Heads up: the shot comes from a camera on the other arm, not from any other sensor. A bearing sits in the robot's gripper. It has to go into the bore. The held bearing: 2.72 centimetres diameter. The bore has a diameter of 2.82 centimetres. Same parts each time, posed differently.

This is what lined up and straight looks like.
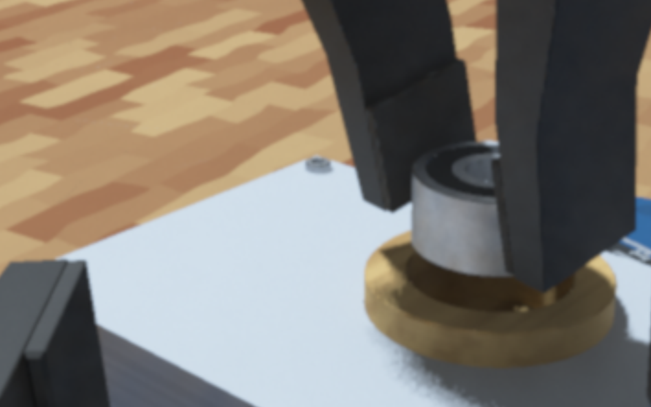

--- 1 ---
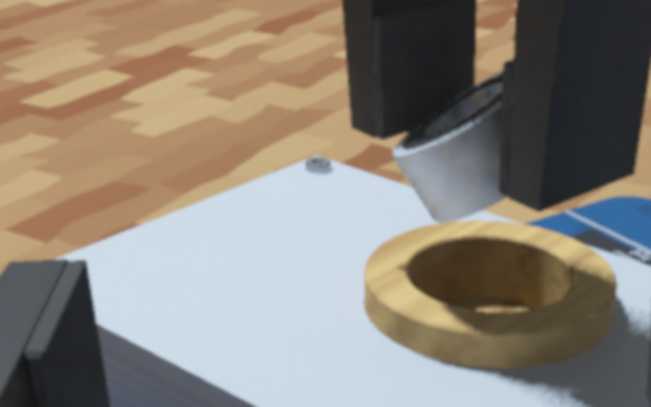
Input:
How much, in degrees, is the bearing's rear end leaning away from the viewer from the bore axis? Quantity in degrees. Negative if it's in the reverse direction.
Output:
5

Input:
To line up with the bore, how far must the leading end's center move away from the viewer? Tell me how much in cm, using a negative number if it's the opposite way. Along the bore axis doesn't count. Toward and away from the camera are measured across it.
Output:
0.26
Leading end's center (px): (504, 173)
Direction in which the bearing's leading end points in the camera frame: [0.54, 0.81, 0.24]
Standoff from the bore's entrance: 1.89 cm

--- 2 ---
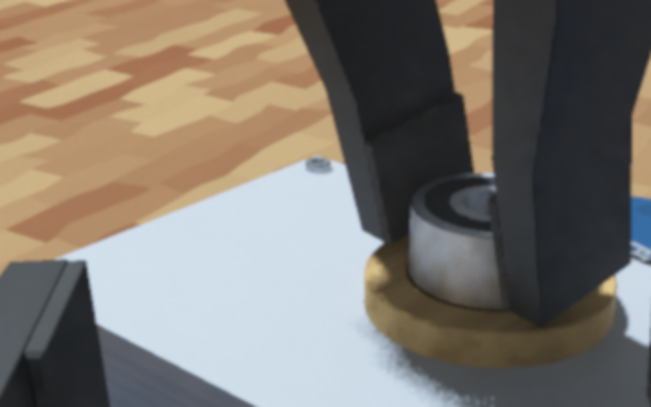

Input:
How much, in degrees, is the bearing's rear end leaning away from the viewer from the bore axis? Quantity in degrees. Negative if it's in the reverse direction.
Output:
0

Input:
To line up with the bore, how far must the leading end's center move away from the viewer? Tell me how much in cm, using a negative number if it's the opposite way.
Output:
0.00
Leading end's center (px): (489, 270)
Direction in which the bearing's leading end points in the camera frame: [-0.01, 0.90, 0.44]
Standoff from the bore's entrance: 0.01 cm

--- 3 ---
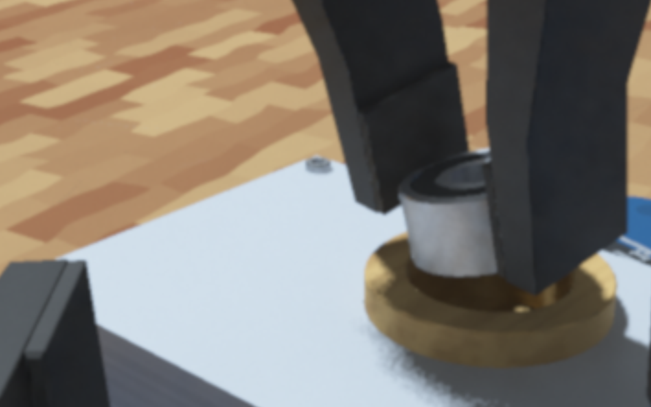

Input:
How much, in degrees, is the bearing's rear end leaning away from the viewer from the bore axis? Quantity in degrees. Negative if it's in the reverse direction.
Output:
4

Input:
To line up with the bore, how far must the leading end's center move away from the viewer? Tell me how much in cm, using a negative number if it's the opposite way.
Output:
0.01
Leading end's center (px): (492, 242)
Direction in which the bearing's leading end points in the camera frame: [0.20, 0.92, 0.34]
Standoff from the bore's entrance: 0.54 cm

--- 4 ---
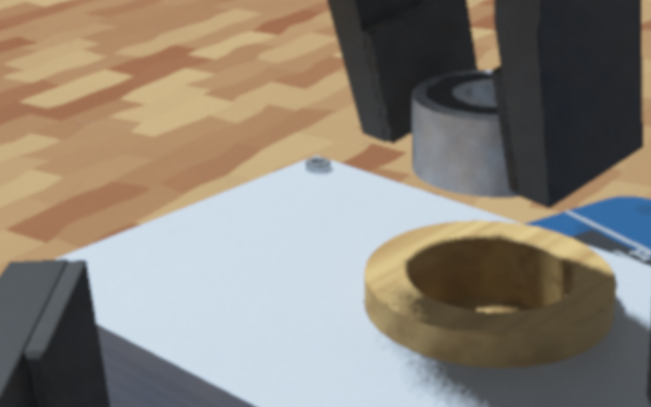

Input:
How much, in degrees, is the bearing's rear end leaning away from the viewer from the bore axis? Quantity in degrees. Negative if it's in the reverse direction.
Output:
1

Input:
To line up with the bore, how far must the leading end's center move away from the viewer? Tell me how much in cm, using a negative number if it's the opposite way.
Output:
-0.02
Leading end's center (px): (495, 166)
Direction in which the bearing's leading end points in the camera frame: [0.01, 0.91, 0.42]
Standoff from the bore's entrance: 1.89 cm

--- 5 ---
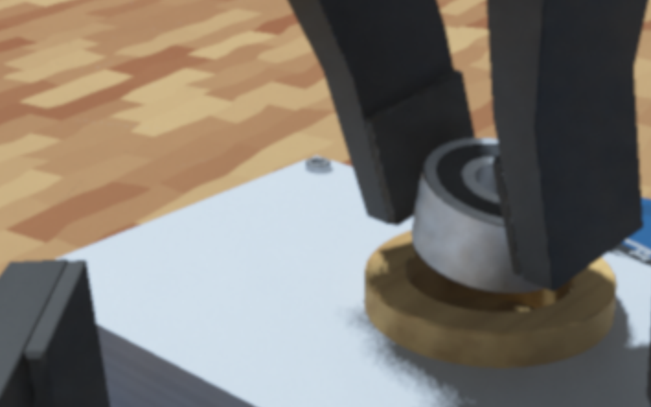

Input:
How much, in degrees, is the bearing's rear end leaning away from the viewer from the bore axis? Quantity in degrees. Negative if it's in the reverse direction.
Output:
-8

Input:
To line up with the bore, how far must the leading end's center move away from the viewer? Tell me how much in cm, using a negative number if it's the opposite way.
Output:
0.01
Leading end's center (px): (491, 243)
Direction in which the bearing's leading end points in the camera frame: [-0.14, 0.81, 0.58]
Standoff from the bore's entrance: 0.53 cm
